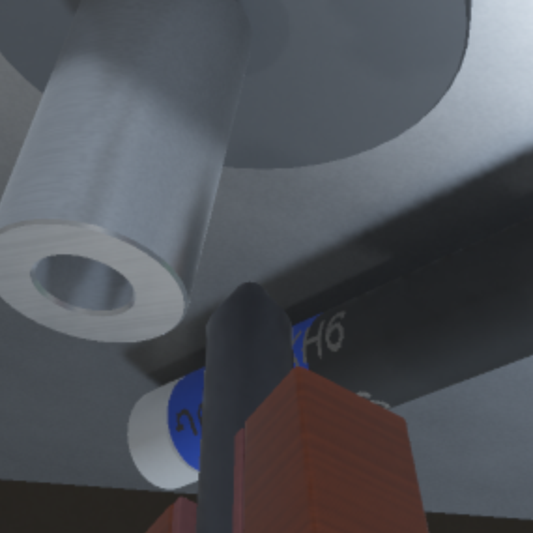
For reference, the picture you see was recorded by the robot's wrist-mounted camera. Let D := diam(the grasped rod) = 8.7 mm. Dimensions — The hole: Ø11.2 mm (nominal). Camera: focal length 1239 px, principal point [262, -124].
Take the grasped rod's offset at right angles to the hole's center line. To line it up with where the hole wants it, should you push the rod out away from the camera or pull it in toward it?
Push out

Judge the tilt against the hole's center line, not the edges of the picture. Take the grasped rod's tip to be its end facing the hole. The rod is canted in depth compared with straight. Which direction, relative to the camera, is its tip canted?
Away from the camera

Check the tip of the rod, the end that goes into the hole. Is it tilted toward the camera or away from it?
Away from it

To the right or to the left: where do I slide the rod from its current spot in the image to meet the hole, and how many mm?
To the left, 17.6 mm

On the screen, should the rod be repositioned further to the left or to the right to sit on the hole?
It should be repositioned further to the left.

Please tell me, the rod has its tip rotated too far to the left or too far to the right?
Too far to the left.

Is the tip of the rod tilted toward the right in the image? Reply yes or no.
no

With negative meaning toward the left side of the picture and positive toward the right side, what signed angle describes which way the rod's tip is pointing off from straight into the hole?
-6°
